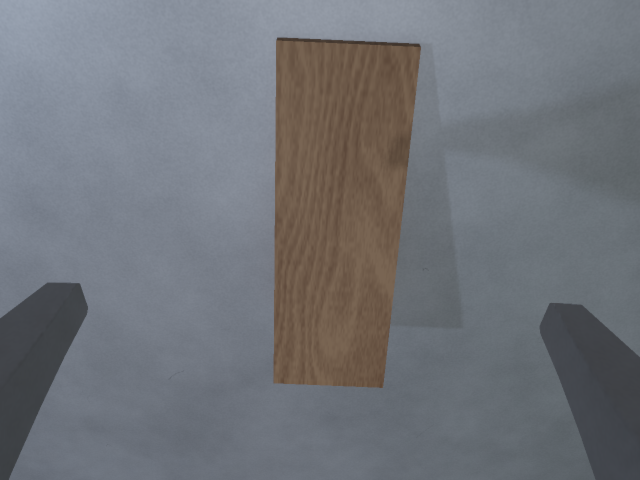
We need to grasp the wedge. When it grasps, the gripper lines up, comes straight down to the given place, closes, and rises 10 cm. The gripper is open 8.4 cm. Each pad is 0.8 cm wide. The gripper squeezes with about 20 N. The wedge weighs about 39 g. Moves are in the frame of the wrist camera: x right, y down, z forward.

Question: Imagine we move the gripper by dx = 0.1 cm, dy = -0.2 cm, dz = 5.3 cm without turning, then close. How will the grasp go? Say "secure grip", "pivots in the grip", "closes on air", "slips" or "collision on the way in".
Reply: closes on air

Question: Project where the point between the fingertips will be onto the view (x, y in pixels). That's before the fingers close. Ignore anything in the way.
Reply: [320, 275]

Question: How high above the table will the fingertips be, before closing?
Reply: 2.6 cm

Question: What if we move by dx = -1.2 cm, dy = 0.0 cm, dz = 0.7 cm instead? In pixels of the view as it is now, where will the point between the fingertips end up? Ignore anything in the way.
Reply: [252, 300]

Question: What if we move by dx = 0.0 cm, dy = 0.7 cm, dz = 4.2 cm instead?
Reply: [316, 311]

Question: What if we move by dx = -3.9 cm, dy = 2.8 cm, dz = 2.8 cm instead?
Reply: [151, 405]
